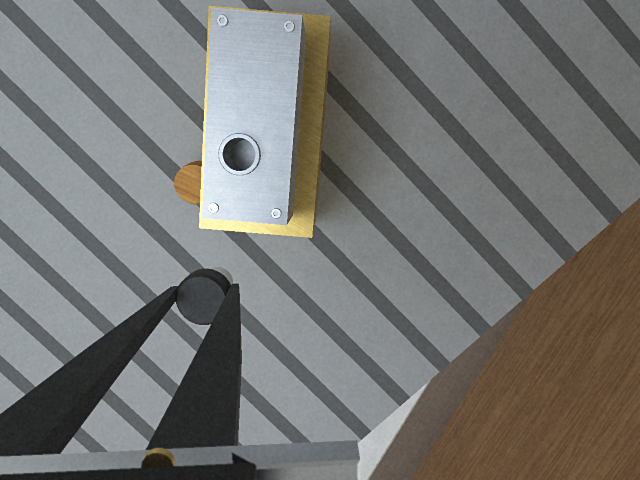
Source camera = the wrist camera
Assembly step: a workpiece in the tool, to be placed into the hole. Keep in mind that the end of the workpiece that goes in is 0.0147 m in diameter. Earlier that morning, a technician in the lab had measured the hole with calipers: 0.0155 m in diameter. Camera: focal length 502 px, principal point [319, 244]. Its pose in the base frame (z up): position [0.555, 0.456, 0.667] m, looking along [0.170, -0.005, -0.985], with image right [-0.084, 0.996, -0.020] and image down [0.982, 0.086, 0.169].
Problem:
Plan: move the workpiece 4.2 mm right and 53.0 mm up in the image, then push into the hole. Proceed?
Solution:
No. Swing the workpiece's rear end 2.4° right and 3.3° up in the image, pivoting on its tip. Then make that move, and push it straight in.
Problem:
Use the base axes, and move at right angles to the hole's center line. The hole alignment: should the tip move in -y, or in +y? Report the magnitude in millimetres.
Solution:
-y, 0.3 mm
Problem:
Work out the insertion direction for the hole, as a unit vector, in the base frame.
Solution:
[0.00, 0.00, -1.00]
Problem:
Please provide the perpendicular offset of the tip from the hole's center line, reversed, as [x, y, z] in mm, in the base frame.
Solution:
[-53.2, -0.3, 0.0]
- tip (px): [218, 281]
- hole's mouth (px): [238, 154]
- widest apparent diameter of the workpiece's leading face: 31 px
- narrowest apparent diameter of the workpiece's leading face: 28 px
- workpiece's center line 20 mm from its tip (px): [204, 296]
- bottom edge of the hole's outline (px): [239, 171]
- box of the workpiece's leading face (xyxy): [203, 266, 232, 295]
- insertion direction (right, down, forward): [0.02, -0.17, 0.99]
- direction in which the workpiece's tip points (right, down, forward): [0.06, -0.23, 0.97]
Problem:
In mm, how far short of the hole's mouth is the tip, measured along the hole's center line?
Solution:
Hard to tell when looking along the axis: roughly 21 to 46 mm. A look from the side would settle it.
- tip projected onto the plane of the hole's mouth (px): [233, 264]
